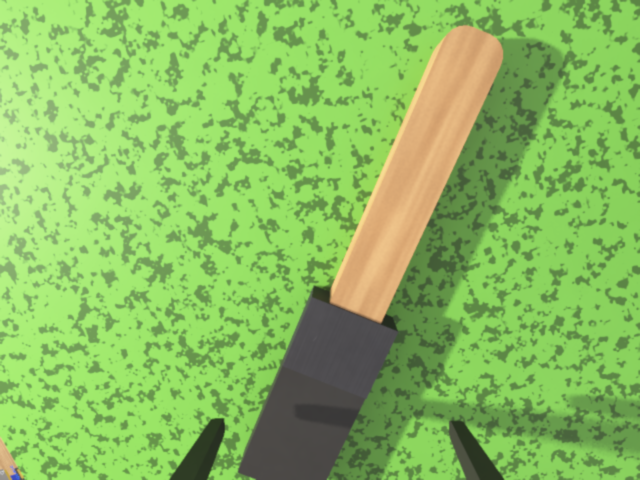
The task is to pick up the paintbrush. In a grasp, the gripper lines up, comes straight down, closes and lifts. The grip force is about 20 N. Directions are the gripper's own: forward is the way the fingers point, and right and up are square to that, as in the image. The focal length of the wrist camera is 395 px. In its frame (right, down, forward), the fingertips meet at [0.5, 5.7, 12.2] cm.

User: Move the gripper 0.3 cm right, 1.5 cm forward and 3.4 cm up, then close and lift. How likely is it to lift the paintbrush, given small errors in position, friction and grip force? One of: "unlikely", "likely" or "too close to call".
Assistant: too close to call
